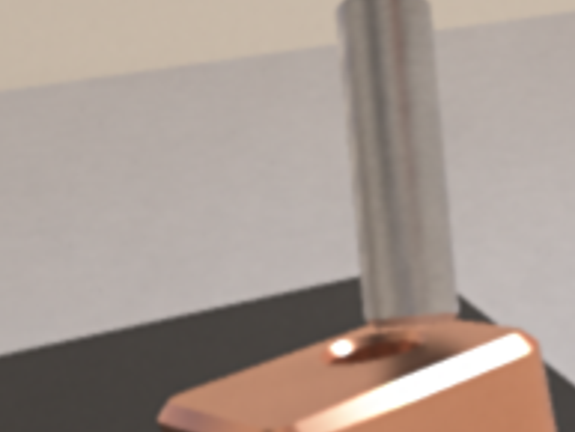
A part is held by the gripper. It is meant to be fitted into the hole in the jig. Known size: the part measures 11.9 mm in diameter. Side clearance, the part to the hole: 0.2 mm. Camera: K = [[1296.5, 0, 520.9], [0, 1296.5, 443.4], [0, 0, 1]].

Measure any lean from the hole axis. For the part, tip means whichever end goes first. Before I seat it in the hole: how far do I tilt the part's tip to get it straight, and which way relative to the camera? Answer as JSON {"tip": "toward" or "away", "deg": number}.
{"tip": "away", "deg": 13.2}
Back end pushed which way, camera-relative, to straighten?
Toward the camera.
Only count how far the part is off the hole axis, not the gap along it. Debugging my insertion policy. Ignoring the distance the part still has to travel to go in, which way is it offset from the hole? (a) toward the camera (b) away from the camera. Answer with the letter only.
a
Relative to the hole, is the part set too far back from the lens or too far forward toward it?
Too far forward toward the lens, 3.2 mm.
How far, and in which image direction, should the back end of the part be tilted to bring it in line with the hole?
7.1° to the left
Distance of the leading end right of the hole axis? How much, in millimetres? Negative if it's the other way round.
5.5
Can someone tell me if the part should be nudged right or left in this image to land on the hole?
It should be nudged left.
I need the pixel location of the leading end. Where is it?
(412, 325)
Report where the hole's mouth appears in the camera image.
(372, 347)
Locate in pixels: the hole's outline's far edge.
(371, 336)
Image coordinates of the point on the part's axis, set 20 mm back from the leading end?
(397, 164)
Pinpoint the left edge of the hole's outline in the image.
(326, 357)
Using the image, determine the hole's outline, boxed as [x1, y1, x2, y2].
[326, 332, 419, 362]
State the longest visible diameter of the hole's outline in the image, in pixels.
95
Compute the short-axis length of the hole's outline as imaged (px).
23
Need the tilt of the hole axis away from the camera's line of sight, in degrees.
76.2
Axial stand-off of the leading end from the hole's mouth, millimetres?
2.4 mm
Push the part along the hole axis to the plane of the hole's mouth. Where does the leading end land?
(416, 343)
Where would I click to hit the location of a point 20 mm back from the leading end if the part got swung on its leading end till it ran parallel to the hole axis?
(378, 167)
